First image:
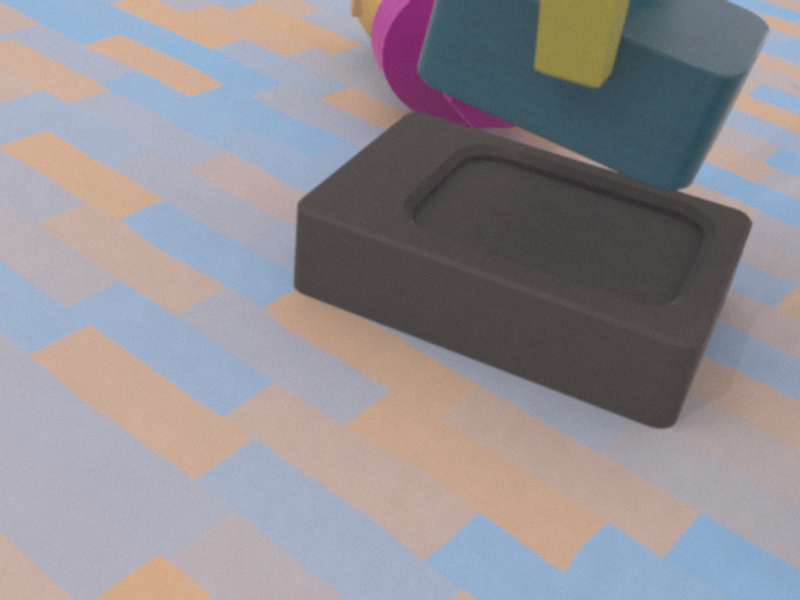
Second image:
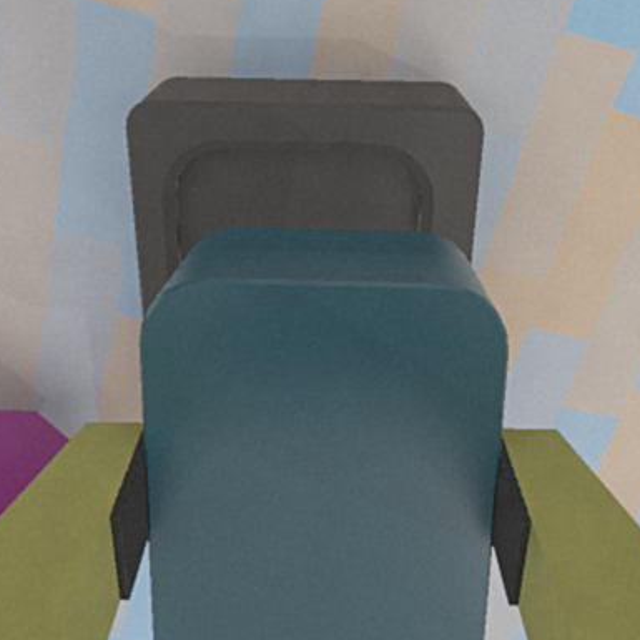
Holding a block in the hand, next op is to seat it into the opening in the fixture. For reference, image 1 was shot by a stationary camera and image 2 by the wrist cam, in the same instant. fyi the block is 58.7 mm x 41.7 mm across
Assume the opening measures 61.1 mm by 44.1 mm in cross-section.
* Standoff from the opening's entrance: 29.6 mm
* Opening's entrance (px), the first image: [561, 216]

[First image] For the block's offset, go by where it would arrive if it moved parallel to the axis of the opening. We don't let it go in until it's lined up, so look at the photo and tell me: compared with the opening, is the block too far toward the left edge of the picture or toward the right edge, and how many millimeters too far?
Toward the left edge, 3.2 mm

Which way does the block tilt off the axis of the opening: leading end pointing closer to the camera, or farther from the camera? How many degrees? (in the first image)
Farther, 1°
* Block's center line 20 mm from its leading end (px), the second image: [321, 495]
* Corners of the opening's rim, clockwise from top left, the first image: [397, 216], [475, 141], [715, 215], [670, 310]

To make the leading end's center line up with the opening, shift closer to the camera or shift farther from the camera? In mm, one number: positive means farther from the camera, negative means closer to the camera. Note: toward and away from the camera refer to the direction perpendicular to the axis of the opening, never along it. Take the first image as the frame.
4.8

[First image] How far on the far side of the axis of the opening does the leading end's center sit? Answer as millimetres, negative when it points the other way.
-4.8
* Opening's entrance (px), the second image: [297, 309]

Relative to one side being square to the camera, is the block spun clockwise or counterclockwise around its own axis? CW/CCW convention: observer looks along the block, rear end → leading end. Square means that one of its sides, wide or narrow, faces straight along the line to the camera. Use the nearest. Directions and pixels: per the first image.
Clockwise
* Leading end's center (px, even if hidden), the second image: [325, 416]
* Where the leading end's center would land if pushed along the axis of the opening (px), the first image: [545, 223]
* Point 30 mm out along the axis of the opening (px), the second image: [289, 406]

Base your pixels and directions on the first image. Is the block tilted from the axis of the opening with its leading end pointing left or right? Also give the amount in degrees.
Left, 8°

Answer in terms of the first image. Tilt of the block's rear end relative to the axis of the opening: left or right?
Right
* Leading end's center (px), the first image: [571, 101]
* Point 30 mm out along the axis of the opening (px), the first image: [589, 93]
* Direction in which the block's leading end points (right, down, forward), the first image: [-0.23, 0.76, 0.61]
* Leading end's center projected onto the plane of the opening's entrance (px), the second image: [326, 319]
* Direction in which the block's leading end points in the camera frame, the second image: [0.01, -0.24, 0.97]

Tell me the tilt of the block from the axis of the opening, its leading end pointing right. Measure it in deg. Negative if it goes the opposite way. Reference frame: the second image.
1
